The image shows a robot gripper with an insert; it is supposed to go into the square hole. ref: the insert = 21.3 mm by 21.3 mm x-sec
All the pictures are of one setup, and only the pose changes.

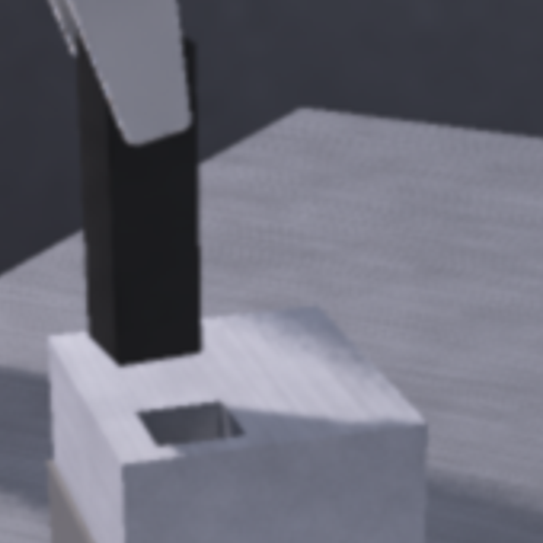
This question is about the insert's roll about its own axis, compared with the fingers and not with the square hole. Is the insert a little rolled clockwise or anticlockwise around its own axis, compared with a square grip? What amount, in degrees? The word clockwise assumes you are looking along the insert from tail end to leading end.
Anticlockwise, 7 degrees
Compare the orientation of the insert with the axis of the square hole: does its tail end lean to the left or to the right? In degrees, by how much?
0 degrees
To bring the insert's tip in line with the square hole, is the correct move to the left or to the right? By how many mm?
Right, 10 mm
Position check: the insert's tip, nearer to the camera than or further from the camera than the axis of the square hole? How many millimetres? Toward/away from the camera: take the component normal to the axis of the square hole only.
Further, 2 mm
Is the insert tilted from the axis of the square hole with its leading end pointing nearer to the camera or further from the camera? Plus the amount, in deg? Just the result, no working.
0 degrees
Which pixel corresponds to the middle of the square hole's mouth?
(190, 423)
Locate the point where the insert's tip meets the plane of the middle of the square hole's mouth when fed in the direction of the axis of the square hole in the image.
(147, 422)
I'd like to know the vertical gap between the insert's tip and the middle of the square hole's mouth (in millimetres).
19 mm

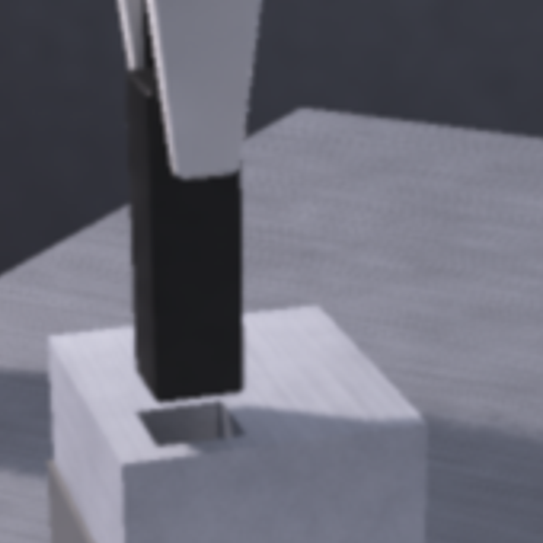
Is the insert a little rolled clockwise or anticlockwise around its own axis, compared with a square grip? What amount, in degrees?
0 degrees
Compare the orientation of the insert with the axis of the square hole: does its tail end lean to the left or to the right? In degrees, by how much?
0 degrees
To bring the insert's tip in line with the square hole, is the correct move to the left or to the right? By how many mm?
0 mm
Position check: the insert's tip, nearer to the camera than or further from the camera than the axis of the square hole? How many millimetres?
0 mm
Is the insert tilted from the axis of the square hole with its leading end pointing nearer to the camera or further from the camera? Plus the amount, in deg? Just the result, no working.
0 degrees
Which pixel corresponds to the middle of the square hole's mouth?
(190, 423)
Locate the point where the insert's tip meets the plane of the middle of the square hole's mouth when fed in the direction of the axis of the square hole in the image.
(190, 423)
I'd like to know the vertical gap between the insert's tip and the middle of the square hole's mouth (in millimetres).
10 mm

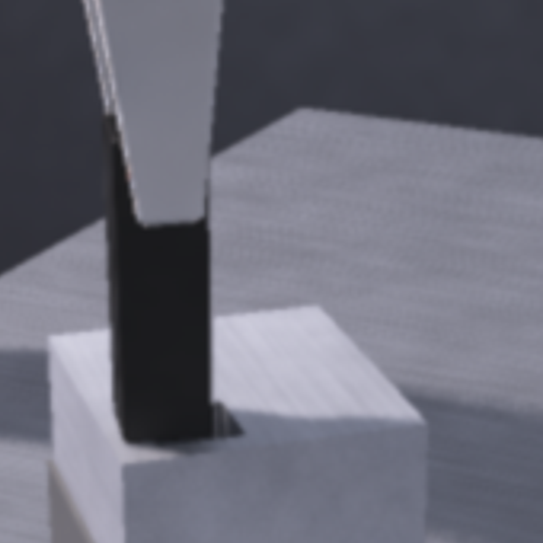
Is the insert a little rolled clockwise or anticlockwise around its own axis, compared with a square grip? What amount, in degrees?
0 degrees
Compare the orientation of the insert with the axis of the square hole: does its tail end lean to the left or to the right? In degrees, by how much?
0 degrees
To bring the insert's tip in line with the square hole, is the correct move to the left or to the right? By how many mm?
Right, 6 mm
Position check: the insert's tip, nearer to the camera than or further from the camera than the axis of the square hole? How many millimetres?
0 mm
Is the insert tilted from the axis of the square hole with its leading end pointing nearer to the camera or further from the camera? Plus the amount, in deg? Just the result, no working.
0 degrees
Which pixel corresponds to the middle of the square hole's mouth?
(190, 423)
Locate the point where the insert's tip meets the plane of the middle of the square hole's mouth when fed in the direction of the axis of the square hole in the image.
(162, 424)
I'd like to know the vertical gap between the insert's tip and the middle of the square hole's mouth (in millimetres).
0 mm

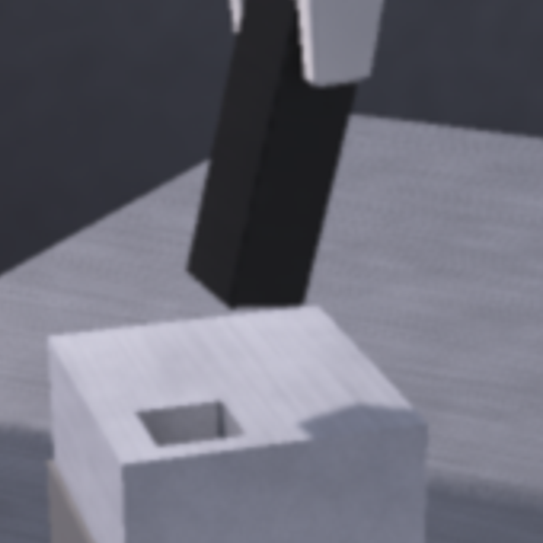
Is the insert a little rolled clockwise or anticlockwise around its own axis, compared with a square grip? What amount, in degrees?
Anticlockwise, 2 degrees
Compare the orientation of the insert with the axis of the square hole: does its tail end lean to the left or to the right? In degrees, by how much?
Right, 13 degrees
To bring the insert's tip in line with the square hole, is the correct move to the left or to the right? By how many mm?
Left, 13 mm
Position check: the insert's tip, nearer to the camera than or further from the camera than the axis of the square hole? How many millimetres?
Further, 4 mm
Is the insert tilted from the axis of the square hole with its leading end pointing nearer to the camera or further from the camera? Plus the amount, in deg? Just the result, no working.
Further, 2 degrees
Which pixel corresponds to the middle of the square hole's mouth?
(190, 423)
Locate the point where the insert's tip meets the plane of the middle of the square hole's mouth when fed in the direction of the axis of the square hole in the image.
(245, 415)
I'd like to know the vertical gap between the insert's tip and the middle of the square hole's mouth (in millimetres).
32 mm
